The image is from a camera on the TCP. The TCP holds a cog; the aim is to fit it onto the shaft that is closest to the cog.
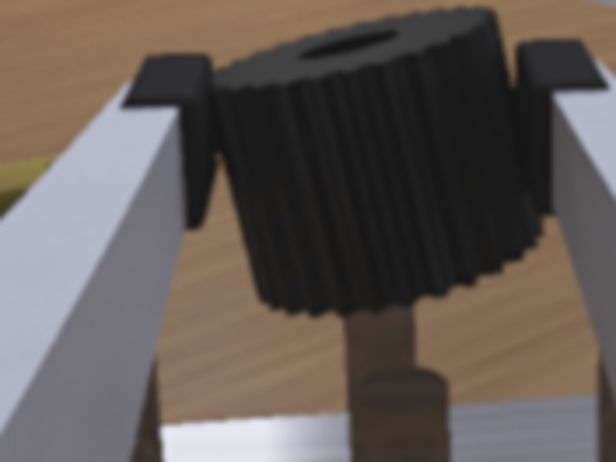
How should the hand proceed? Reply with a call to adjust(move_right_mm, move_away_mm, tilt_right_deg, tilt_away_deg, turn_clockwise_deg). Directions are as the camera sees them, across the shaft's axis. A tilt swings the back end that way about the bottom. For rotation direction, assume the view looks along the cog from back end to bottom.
adjust(0.0, -1.6, 11, -7, 0)
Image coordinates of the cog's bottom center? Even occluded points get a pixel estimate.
(400, 257)
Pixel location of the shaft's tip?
(404, 388)
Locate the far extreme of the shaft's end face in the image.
(403, 365)
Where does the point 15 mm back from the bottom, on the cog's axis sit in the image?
(367, 123)
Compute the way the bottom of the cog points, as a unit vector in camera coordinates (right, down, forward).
[0.23, 0.96, 0.15]
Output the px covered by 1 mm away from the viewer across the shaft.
4.9
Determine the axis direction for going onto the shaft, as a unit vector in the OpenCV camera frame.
[0.03, 0.96, 0.28]
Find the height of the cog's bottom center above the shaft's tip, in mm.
14.8
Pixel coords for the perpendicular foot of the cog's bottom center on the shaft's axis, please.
(400, 263)
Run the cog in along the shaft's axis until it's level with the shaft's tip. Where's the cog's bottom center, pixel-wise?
(404, 380)
